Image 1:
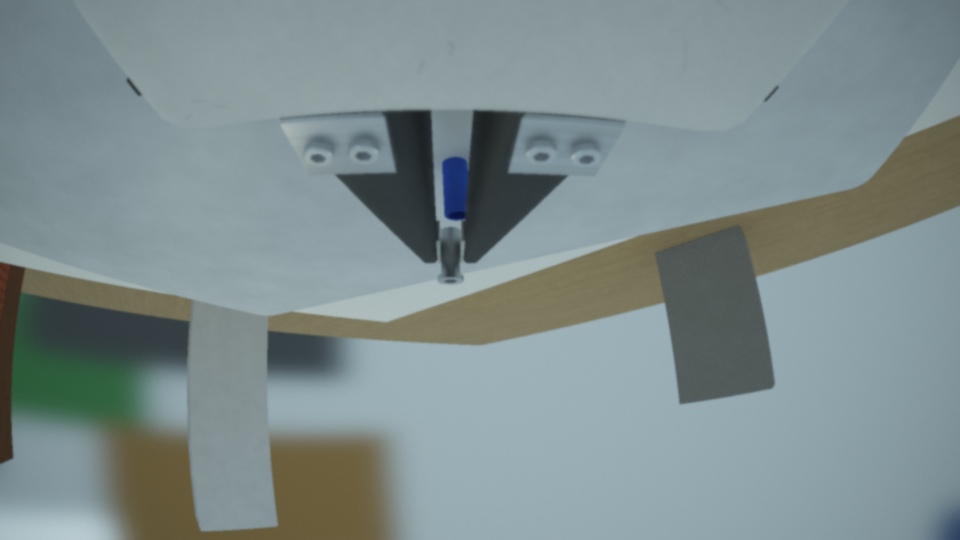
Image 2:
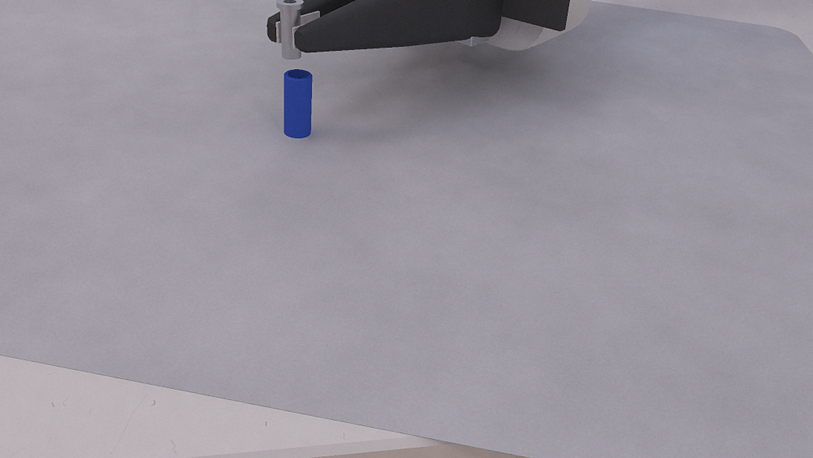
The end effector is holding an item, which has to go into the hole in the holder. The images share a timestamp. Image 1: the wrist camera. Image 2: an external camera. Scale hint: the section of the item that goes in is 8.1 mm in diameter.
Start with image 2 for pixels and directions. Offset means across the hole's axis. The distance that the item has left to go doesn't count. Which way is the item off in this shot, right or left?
It's off to the left.
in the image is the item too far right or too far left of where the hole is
too far left
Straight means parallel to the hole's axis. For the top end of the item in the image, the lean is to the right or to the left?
left
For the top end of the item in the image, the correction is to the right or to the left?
right
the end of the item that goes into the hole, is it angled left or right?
right
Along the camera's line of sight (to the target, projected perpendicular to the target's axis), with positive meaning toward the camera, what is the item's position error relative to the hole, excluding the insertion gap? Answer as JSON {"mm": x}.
{"mm": -2.3}
